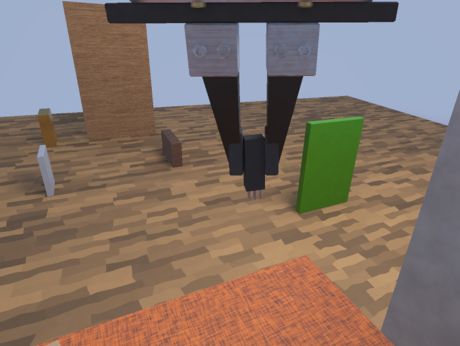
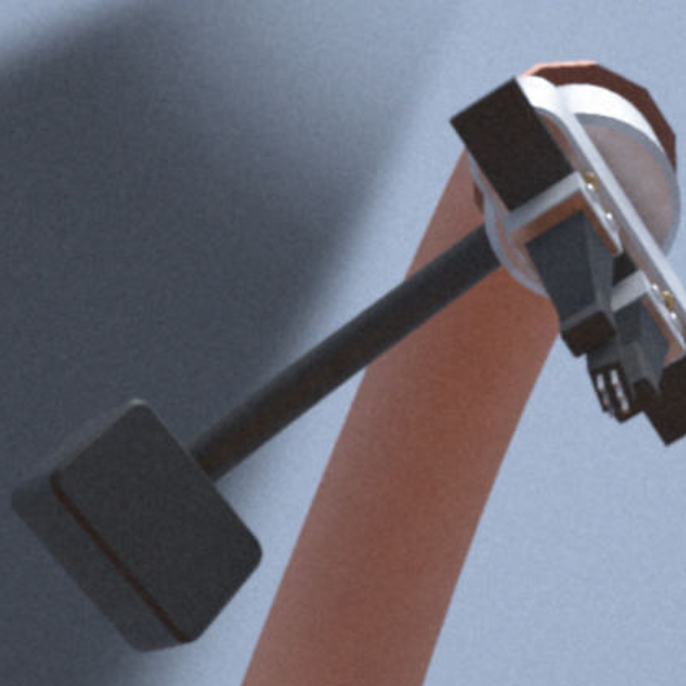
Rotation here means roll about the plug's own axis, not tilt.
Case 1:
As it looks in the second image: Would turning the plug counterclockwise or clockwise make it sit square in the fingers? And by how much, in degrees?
counterclockwise, 12.6°
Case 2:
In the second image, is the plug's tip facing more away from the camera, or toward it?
toward
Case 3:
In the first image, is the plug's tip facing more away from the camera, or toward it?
away
